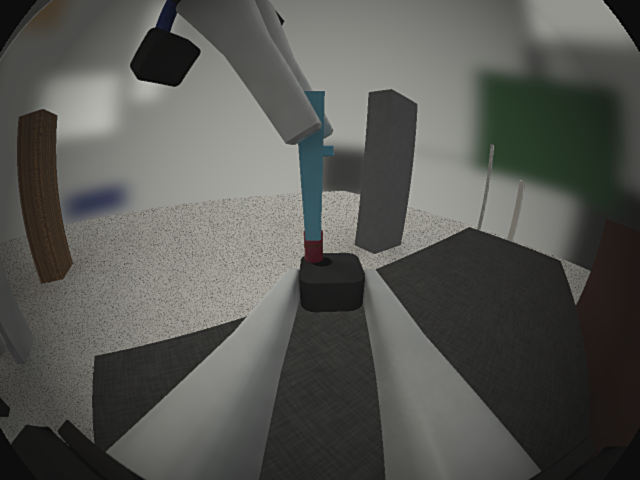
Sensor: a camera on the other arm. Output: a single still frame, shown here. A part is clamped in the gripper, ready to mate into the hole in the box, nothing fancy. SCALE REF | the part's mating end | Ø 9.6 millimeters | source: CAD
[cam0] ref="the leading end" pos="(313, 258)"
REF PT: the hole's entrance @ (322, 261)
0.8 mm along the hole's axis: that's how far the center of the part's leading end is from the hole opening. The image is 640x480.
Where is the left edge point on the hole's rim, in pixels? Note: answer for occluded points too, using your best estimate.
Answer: (311, 261)

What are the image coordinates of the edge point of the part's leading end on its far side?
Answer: (314, 255)

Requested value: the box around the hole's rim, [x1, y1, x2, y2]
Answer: [311, 256, 332, 266]

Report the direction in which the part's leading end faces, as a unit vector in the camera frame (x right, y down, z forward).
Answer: [0.02, 0.93, 0.36]

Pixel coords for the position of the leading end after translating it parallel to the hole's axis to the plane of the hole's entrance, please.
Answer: (314, 260)

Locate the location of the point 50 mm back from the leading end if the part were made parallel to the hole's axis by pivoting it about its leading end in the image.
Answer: (311, 159)

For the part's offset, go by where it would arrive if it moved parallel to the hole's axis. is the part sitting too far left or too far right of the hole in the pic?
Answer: too far left
